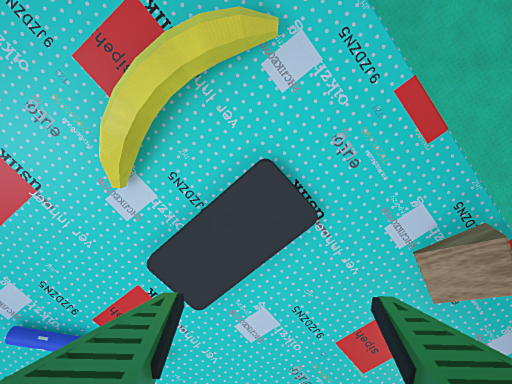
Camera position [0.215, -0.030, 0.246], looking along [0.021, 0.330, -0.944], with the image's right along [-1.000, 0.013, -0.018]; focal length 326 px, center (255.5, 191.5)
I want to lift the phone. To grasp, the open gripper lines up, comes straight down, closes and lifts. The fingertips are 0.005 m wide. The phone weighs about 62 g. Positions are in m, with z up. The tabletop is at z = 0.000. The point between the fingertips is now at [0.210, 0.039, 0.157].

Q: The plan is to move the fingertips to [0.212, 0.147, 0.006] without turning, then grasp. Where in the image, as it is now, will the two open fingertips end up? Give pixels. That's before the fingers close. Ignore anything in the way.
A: [231, 291] and [301, 292]

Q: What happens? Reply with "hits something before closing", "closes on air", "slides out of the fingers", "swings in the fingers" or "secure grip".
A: hits something before closing
